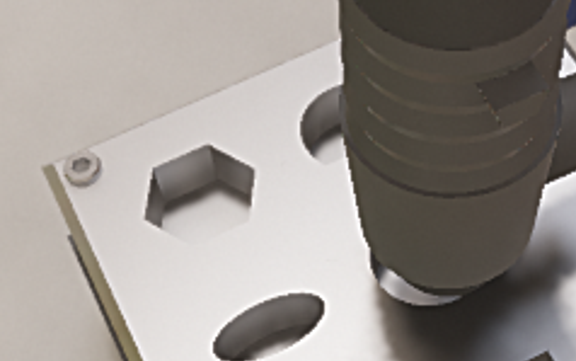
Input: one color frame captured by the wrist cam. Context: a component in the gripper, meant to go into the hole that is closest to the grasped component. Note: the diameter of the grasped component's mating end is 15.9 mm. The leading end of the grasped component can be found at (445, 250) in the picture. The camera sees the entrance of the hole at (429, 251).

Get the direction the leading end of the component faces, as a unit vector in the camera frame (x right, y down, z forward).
[0.00, 0.55, 0.83]

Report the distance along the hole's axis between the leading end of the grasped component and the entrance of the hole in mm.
1.6 mm

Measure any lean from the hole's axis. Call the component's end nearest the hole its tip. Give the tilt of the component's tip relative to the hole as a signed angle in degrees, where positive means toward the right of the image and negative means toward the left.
-3°

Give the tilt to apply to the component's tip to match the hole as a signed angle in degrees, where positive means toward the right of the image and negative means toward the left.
+3°

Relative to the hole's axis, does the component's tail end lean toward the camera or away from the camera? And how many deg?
away, 1°

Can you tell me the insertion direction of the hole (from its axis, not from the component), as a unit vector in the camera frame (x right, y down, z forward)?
[0.06, 0.54, 0.84]

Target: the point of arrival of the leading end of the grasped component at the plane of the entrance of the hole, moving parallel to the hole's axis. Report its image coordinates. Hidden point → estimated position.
(446, 255)

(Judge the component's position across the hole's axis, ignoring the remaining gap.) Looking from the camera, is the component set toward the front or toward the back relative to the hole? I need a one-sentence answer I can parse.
It is set toward the front.

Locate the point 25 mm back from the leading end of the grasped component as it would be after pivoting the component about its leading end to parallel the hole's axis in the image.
(438, 150)

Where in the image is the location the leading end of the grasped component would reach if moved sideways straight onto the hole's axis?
(428, 246)
